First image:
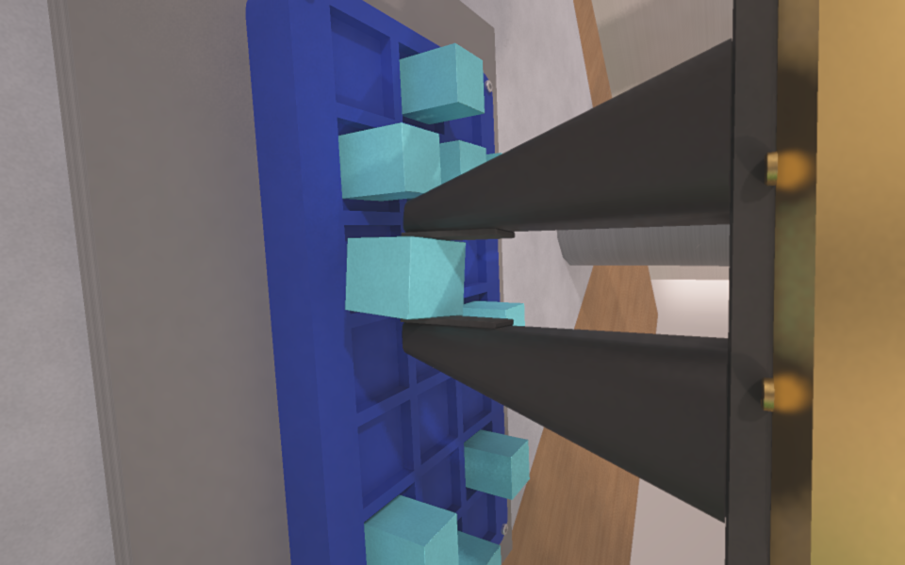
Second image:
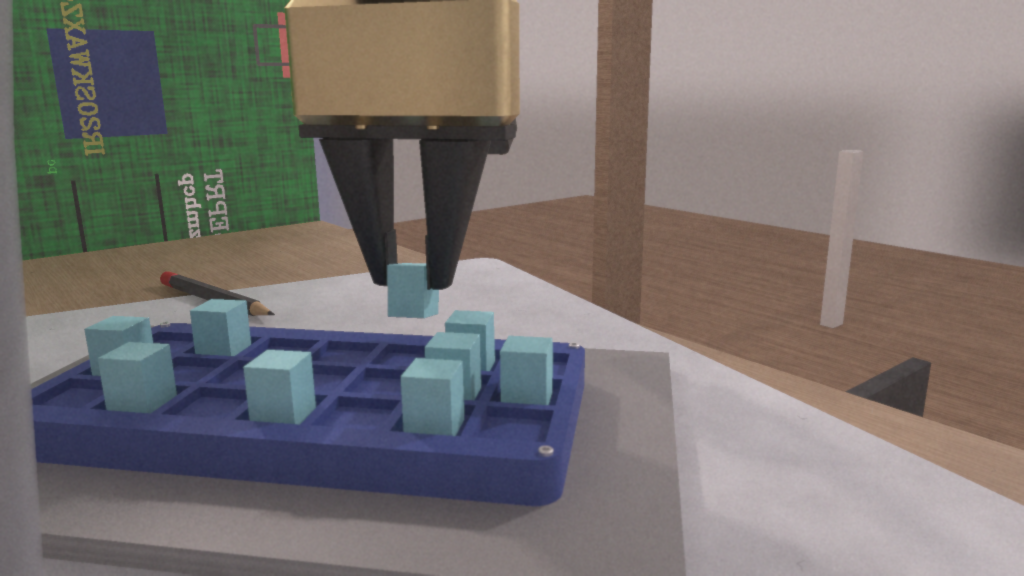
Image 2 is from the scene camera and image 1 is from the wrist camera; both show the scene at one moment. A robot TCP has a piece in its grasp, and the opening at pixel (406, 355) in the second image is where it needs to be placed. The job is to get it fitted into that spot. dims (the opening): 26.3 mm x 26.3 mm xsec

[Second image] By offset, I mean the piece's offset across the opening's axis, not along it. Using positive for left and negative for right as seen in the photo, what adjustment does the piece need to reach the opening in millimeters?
+4 mm
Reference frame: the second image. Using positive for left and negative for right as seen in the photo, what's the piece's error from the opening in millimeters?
-4 mm
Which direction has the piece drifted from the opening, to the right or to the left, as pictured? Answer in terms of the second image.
It has drifted to the right.
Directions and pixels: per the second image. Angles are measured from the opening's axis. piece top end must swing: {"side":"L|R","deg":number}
{"side":"L","deg":2.7}
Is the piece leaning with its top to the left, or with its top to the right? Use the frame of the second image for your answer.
Top to the right
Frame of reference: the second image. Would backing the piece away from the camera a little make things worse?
Yes
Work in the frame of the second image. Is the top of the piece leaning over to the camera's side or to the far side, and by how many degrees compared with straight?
To the far side, 10.8 degrees.
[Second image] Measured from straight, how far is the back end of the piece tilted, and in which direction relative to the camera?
10.8°, away from the camera
